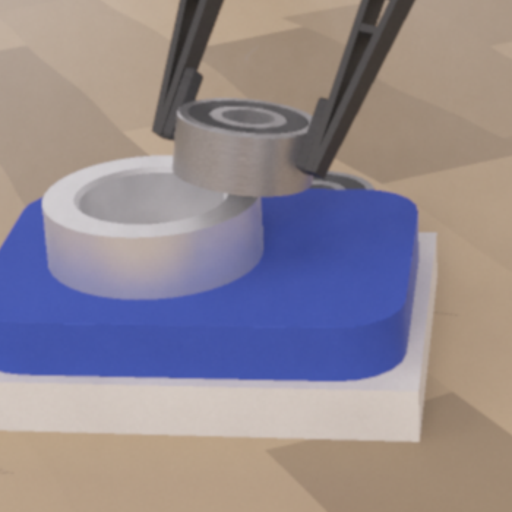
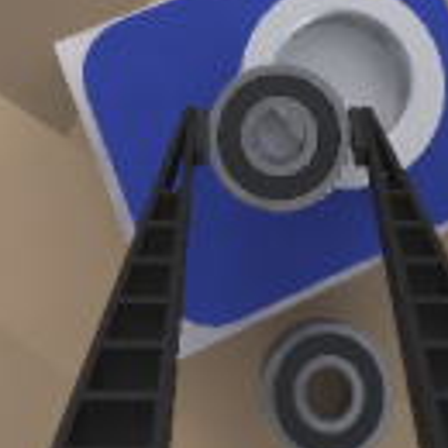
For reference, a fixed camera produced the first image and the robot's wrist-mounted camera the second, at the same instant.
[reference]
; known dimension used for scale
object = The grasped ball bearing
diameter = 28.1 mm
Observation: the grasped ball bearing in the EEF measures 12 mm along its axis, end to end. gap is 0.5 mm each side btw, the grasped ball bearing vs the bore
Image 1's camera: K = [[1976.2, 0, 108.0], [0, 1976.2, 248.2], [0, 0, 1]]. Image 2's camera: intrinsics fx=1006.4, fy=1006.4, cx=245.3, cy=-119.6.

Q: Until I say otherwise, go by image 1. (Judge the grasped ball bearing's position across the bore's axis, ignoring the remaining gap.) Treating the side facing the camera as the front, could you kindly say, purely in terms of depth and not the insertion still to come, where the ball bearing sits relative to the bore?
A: Behind it
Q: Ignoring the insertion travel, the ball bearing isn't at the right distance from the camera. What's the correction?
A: Bring it closer to the camera.
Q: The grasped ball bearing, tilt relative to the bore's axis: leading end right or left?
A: Left
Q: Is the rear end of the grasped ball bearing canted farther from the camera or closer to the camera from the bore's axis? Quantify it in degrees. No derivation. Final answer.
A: Farther, 4.1°
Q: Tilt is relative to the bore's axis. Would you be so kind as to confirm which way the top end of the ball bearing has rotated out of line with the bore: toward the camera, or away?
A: Away
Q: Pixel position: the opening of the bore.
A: [150, 194]
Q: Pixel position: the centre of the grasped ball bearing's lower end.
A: [242, 174]
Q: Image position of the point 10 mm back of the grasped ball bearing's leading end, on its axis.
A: [247, 126]
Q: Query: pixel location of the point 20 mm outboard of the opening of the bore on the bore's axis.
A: [143, 99]
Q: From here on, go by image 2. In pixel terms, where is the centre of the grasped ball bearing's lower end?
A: [277, 133]
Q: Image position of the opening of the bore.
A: [343, 80]
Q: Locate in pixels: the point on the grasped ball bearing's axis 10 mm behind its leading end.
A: [278, 135]
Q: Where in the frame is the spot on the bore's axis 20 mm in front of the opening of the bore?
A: [361, 65]
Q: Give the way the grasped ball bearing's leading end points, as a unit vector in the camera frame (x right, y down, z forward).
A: [0.01, 0.20, 0.98]
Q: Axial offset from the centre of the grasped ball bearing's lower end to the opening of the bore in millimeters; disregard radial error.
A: 2 mm
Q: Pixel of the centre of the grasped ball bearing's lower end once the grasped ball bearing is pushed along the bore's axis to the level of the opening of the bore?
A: [276, 134]
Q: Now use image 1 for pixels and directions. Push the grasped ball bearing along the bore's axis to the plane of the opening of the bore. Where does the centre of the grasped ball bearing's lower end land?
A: [242, 186]
